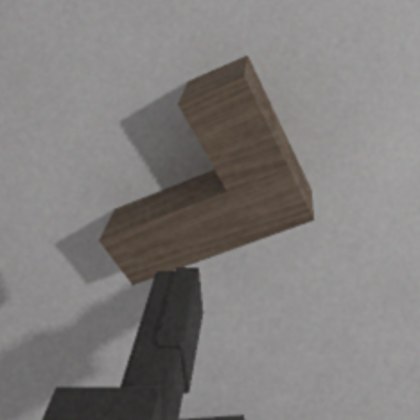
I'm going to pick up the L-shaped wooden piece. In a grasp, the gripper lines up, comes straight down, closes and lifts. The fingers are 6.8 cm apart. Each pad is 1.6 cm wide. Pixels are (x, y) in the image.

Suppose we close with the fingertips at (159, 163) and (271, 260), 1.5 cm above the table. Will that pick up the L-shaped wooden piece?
Yes
